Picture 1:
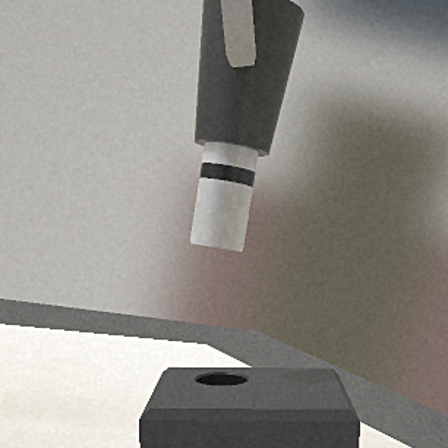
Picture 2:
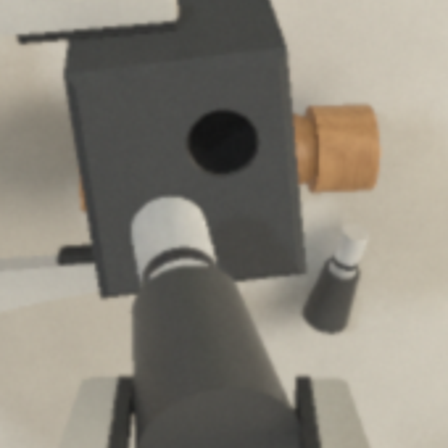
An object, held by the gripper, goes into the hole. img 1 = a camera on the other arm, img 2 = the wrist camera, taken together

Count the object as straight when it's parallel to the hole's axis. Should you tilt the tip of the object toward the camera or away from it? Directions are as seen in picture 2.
away
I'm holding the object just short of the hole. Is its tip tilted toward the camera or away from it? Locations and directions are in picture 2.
Toward the camera.
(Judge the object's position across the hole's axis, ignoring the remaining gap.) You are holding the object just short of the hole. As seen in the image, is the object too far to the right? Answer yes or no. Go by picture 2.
No
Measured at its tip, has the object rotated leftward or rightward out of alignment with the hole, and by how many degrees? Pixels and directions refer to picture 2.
Leftward, 5°
